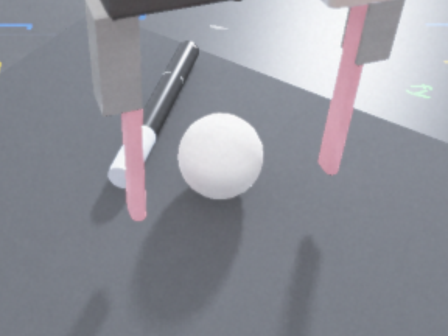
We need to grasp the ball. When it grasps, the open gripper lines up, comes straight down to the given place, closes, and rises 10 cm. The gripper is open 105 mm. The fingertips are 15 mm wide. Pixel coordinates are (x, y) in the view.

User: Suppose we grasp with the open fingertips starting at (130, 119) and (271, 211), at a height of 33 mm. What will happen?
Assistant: It slips out as the fingers close.
